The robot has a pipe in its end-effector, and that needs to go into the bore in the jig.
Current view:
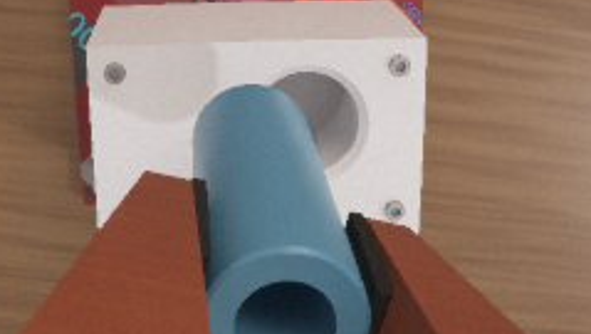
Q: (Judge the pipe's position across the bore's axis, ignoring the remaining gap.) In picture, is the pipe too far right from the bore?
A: No
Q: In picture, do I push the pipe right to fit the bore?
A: Yes
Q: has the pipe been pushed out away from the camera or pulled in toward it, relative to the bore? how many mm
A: pulled in toward the camera, 6 mm
